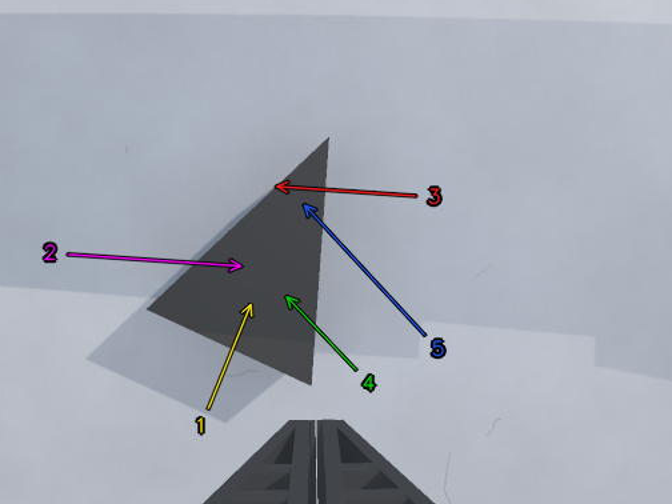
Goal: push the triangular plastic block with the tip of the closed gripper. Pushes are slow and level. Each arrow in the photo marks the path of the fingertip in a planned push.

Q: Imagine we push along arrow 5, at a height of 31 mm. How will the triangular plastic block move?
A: It slides, and turns counterclockwise by about 25° (seen from above).
